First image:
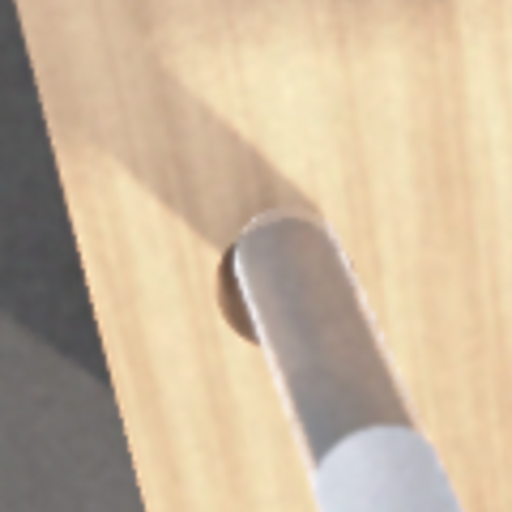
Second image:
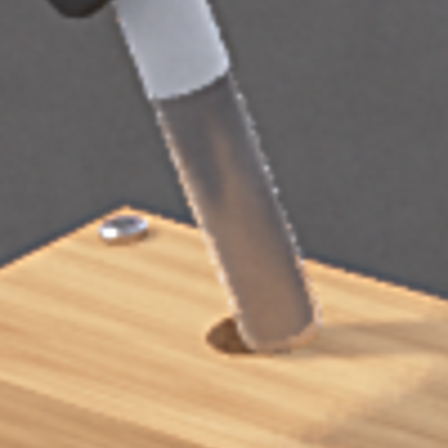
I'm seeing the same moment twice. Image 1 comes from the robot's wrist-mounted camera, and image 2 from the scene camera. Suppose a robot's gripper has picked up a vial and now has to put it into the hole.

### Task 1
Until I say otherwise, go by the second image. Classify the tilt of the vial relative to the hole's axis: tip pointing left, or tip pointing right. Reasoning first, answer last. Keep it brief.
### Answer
Tip at (286, 333)
30 mm back along its center line: (186, 71)
If it were straight, that would be at (256, 54)
The difference has a component of 71.7 px left
At about 10.15 px/mm, that's 71.7 / 10.15 = 7.1 mm
Its back end leans asin(7.1 / 30) = 14° that way, so its tip points right
Answer: Right
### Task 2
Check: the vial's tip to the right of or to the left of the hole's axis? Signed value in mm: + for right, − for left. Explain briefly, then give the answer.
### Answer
Tip at (286, 333), hole at (262, 332)
Gap along the axis ≈ 1.1 mm
Pushed straight in, it lands at (287, 343)
Its miss has a component of 22.9 px right
Scale that way ≈ 9.94 px/mm
Offset = 22.9 / 9.94 = 2.3 mm
Answer: 2.3
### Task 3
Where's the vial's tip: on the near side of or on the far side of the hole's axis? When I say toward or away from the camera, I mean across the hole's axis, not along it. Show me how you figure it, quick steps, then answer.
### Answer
The second image: tip at (286, 333), hole at (262, 332)
The first image: tip at (284, 249), hole at (286, 288)
Let g be the gap along the axis, d the offset away from the second image's camera, and s the offset to the right in the second image
s ≈ 2.3 mm
In the second image it looks -0.3 mm out along the axis: 0.91 g + 0.41 d = -0.3
In the first image it looks -0.1 mm across the axis (right is positive): -0.57 d - 0.82 s = -0.1
Solving: g = 1.1 mm, d = -3.1 mm
Answer: Near side
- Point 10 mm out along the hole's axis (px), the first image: (287, 344)
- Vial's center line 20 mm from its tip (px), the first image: (343, 395)
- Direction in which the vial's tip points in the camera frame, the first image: [-0.29, -0.61, 0.74]
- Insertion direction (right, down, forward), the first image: [-0.10, -0.52, 0.85]
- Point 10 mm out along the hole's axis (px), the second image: (253, 241)
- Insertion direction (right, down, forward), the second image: [0.09, 0.96, 0.28]
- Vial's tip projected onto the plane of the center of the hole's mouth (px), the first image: (284, 243)
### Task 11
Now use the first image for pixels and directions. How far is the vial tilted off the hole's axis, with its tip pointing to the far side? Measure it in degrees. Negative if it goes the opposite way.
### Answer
-7
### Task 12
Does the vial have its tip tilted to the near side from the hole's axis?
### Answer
Yes
